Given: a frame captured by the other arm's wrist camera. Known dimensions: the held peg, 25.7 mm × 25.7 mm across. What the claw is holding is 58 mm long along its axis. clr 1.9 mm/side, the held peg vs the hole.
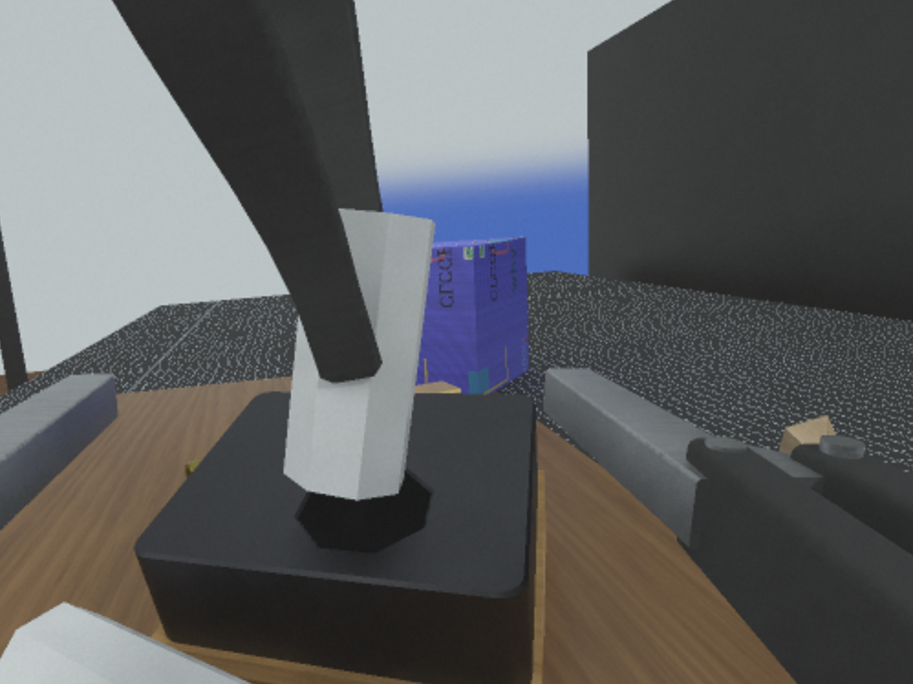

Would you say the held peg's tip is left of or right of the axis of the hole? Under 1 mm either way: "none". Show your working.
Tip at (344, 475), hole at (364, 503)
Gap along the axis ≈ 9.0 mm
Pushed straight in, it lands at (350, 507)
Its miss has a component of 14.2 px left
Scale that way ≈ 4.3 px/mm
Offset = 14.2 / 4.3 = 3.3 mm
So: left

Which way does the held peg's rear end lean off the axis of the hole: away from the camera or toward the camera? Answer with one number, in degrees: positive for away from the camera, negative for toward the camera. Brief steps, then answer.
If it were straight, the held peg would be seen about 55° from end-on
It's seen about 70° from end-on
Its rear end leans 70 - 55 = 15° away from the camera, so its tip points toward the camera
So: +15

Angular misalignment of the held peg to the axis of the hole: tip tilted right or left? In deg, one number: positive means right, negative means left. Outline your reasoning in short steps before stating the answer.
Tip at (344, 475)
50 mm back along its center line: (369, 253)
If it were straight, that would be at (306, 264)
The difference has a component of 66.4 px right
At about 4.89 px/mm, that's 66.4 / 4.89 = 13.6 mm
Its rear end leans asin(13.6 / 50) = 16° that way, so its tip points left
So: -16
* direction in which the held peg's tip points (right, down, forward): [-0.10, 0.98, 0.15]
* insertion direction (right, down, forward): [0.15, 0.90, 0.40]
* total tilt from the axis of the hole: 21°
